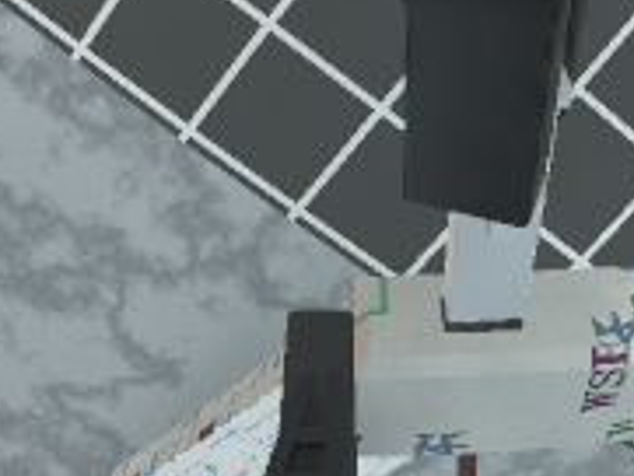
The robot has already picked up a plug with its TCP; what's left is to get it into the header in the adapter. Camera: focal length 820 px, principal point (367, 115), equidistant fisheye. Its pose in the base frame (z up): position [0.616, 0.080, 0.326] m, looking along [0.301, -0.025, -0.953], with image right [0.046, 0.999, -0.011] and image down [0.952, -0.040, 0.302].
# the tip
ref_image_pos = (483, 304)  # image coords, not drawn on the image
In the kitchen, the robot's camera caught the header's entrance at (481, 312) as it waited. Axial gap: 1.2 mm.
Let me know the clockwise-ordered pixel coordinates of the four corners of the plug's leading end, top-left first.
(442, 289), (516, 285), (524, 319), (448, 324)
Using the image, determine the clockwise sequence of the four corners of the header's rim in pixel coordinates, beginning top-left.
(439, 296), (516, 293), (524, 329), (443, 333)
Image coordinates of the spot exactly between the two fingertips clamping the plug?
(497, 148)
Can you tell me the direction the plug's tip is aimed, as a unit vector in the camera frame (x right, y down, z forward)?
[0.01, 0.82, 0.58]
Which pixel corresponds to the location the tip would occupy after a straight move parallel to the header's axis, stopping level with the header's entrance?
(482, 312)
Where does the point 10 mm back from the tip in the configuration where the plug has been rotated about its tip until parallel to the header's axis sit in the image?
(491, 232)
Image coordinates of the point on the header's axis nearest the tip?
(482, 305)
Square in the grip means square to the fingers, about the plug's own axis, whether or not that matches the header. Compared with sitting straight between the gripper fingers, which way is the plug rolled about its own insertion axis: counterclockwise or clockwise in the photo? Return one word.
counterclockwise
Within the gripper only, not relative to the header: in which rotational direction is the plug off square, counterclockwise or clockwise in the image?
Counterclockwise
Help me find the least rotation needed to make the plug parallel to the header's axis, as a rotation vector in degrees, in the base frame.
[0, -3, 0]
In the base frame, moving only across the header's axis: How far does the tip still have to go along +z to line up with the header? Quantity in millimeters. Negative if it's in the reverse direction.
0
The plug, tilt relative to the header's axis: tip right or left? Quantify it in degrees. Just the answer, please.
0°
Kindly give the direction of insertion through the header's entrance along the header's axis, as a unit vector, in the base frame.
[0.97, -0.04, -0.26]
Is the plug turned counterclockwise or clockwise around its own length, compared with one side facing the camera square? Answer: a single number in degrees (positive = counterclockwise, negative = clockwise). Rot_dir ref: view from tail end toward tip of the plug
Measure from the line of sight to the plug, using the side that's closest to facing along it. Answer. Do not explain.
+14
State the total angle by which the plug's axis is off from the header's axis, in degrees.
3
